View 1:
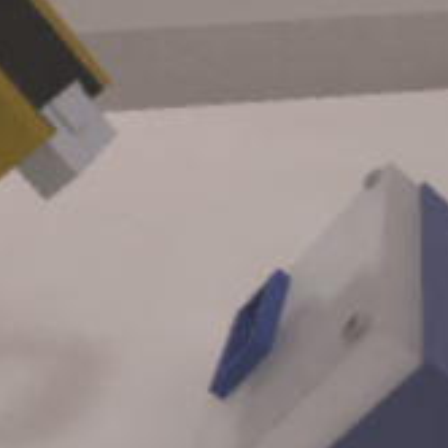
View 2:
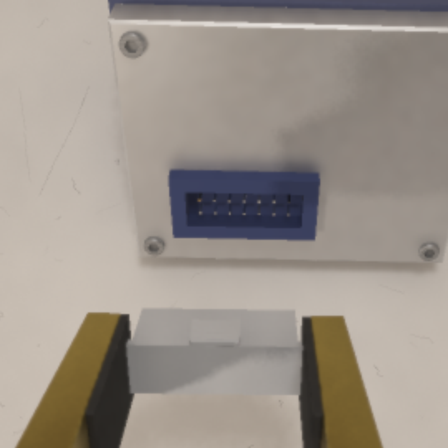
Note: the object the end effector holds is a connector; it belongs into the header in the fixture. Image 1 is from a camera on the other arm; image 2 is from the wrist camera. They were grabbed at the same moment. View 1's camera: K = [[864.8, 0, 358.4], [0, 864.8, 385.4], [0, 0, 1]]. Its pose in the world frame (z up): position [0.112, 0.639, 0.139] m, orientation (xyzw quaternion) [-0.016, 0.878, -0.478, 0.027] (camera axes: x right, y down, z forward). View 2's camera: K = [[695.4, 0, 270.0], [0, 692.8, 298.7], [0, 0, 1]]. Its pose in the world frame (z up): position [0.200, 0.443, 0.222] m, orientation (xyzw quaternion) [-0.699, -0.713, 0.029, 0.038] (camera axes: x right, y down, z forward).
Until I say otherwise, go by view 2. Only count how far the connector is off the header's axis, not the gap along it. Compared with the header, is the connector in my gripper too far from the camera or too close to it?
It's too close to the camera.

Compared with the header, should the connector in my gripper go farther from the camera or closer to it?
It should go farther from the camera.

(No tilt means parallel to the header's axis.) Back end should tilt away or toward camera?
away

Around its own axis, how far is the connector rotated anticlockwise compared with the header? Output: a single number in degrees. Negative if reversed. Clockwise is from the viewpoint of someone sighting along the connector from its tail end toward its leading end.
0.0

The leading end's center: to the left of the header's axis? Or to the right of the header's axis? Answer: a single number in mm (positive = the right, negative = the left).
-4.1
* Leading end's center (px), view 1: (84, 165)
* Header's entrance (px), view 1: (245, 325)
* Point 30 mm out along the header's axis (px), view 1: (152, 255)
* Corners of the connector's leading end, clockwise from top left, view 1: (88, 156), (118, 133), (78, 176), (46, 201)
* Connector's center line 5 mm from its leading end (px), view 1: (69, 149)
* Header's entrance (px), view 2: (244, 210)
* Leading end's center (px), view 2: (219, 330)
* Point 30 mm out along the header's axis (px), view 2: (240, 278)
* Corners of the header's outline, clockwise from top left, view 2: (184, 192), (303, 194), (301, 228), (187, 226)
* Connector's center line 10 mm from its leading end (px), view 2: (216, 355)
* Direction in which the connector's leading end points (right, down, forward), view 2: [-0.01, -0.47, 0.88]
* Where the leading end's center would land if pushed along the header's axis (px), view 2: (231, 190)
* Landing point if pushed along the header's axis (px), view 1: (262, 302)
